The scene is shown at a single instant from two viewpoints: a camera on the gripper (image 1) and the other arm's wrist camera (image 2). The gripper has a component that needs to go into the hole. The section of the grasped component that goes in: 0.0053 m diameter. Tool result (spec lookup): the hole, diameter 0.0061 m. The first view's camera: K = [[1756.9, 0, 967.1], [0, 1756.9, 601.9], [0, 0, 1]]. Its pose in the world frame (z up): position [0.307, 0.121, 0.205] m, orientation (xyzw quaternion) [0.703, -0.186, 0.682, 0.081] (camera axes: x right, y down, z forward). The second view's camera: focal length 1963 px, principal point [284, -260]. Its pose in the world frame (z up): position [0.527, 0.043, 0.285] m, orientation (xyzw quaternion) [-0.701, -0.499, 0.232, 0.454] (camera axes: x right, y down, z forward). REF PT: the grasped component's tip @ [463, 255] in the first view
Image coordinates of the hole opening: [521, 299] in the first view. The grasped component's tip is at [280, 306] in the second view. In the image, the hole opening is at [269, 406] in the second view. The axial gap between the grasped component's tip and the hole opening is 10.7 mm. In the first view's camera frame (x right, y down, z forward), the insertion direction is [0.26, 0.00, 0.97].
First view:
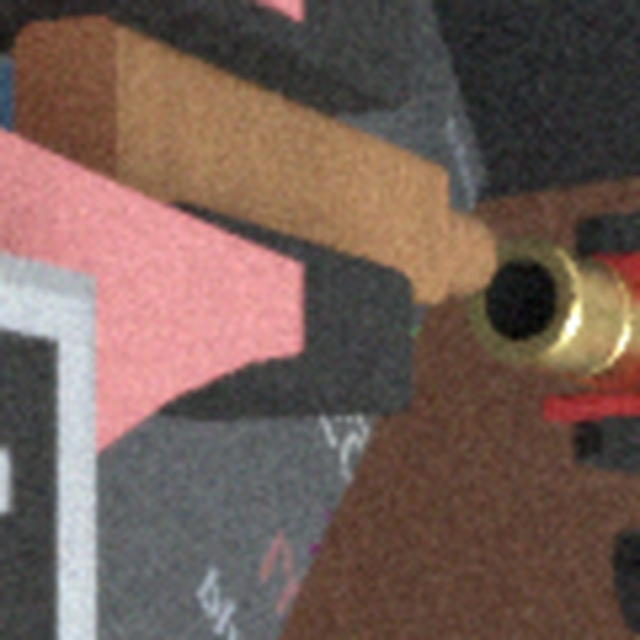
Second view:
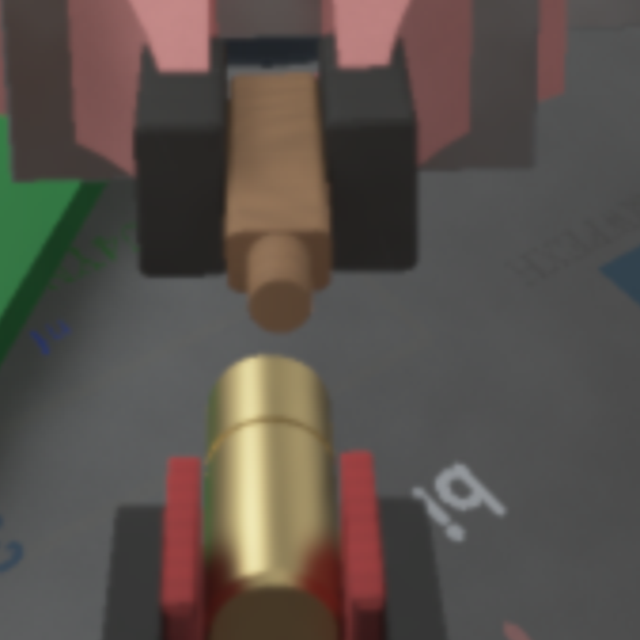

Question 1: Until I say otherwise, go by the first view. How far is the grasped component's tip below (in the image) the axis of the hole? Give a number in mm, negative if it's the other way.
-2
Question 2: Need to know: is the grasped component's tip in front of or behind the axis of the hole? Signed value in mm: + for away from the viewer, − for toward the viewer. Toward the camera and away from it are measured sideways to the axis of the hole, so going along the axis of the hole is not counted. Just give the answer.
-1
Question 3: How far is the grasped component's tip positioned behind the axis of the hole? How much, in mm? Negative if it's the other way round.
-1
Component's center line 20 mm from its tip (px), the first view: [271, 186]
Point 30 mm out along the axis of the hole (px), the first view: [253, 211]
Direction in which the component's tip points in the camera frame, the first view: [0.26, 0.00, 0.97]
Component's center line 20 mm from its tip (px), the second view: [276, 180]
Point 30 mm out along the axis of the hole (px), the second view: [264, 201]
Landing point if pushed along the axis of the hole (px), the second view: [282, 387]
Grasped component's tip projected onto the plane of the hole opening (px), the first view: [542, 284]
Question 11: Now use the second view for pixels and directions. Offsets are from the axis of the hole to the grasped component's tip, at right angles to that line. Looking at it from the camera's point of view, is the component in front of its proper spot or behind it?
front
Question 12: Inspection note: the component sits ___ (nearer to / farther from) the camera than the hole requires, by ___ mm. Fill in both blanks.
Nearer to, 2 mm
